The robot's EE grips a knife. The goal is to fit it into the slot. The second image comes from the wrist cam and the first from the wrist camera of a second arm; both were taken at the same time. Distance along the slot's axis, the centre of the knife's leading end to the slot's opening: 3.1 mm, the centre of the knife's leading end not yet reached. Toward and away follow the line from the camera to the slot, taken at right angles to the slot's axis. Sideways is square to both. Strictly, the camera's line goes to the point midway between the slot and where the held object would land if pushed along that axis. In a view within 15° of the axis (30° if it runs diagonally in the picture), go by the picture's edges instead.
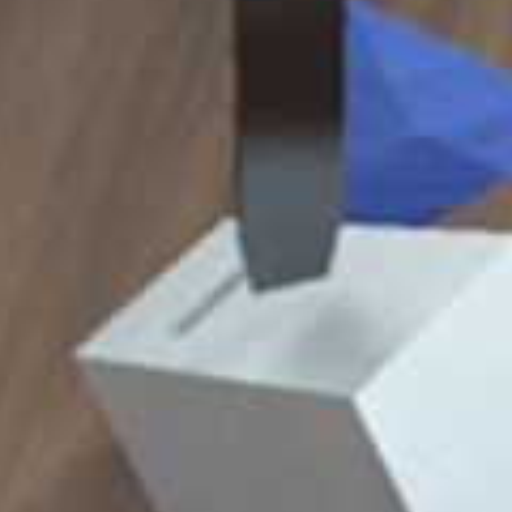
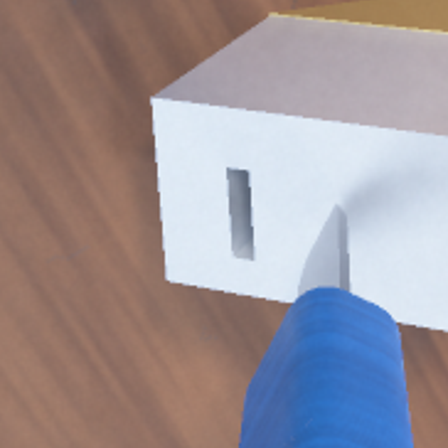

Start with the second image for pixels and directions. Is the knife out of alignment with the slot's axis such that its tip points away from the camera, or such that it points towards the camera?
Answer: Away

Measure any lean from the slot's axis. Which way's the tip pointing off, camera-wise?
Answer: Away from the camera.

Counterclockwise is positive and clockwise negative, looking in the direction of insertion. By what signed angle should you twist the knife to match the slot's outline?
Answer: +28°

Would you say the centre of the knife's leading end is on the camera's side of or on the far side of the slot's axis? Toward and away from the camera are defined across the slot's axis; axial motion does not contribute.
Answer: Camera's side
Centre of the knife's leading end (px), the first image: [289, 284]
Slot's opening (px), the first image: [212, 300]
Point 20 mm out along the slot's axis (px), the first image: [146, 170]
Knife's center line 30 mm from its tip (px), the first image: [289, 76]
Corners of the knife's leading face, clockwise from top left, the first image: [250, 292], [326, 273], [329, 277], [252, 296]
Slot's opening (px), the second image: [240, 214]
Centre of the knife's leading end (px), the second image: [322, 232]
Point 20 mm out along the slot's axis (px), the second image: [175, 273]
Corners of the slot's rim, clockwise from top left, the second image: [226, 167], [249, 170], [255, 261], [232, 257]
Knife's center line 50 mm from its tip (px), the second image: [322, 380]
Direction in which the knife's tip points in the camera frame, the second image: [-0.05, -0.21, 0.98]
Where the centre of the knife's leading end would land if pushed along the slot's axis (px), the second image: [331, 224]
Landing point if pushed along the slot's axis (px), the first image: [299, 305]

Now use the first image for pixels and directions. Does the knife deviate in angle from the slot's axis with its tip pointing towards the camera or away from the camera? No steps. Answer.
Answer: Away

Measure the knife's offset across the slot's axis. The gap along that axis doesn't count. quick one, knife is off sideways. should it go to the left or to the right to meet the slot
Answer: to the left

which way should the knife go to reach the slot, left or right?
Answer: left
